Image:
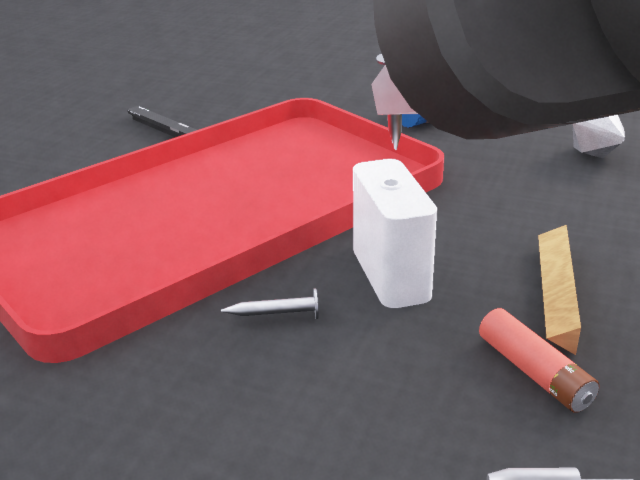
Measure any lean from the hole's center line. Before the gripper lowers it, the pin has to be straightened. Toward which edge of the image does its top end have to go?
Right

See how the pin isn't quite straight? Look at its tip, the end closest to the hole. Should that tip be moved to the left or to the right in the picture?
Left

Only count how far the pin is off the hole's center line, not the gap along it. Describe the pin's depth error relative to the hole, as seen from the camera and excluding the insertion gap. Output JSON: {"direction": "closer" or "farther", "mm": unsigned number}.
{"direction": "farther", "mm": 2}

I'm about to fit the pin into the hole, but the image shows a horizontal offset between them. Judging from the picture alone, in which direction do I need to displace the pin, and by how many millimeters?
Left, 2 mm.

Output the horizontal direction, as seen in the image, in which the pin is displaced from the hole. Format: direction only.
right
